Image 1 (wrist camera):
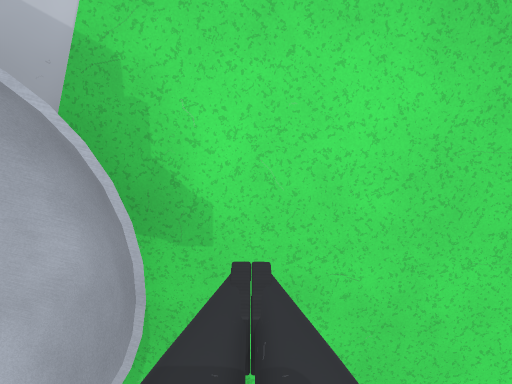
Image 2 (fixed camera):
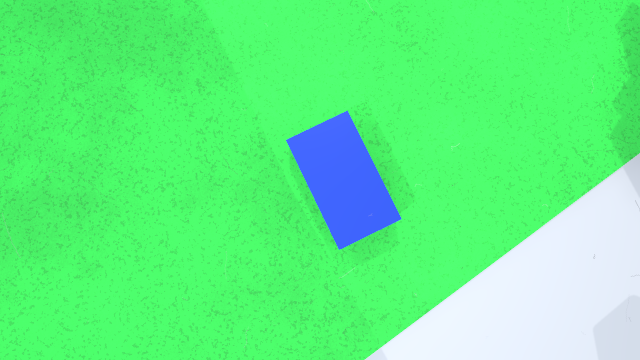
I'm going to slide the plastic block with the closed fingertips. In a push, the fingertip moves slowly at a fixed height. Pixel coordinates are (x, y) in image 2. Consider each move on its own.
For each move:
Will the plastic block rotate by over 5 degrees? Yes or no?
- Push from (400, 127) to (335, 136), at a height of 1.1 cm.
Yes
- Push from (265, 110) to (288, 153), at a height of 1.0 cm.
Yes
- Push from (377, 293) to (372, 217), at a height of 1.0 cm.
Yes
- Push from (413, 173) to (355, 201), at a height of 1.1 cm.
Yes
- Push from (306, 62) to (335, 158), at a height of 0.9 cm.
No
